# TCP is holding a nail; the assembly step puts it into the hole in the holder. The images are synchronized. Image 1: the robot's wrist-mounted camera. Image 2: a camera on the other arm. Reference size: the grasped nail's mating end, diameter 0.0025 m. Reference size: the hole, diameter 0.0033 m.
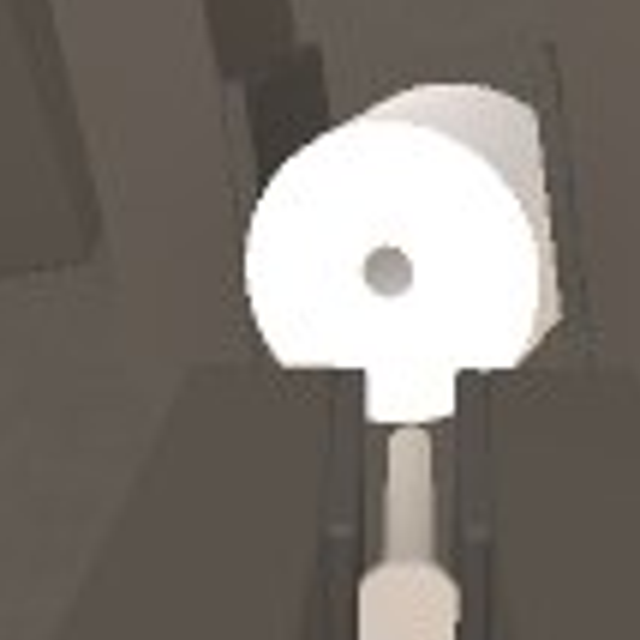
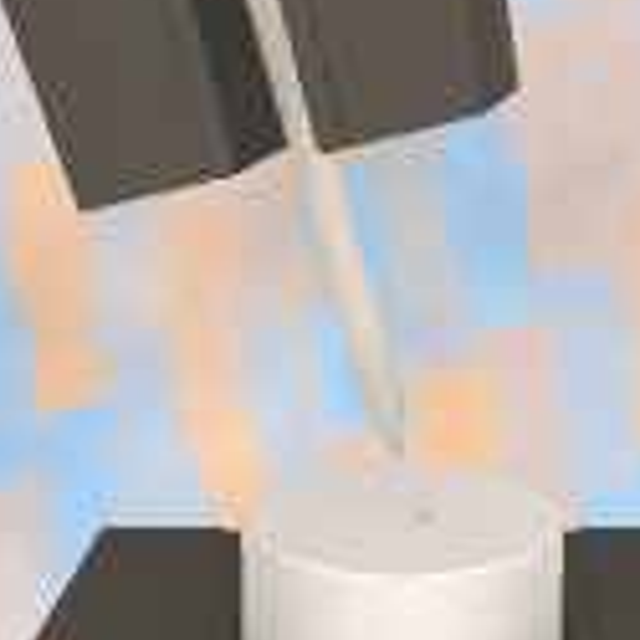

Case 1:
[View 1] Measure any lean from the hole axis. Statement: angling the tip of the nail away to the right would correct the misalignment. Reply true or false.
true
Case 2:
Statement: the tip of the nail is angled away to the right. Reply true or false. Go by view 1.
false
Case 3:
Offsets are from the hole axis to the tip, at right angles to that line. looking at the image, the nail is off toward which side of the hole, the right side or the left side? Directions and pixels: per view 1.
the right side
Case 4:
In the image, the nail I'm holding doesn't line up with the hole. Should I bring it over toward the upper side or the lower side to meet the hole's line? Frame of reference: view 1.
upper
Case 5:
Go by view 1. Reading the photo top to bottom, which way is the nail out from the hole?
Toward the bottom
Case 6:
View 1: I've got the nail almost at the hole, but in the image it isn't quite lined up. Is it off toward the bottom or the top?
bottom
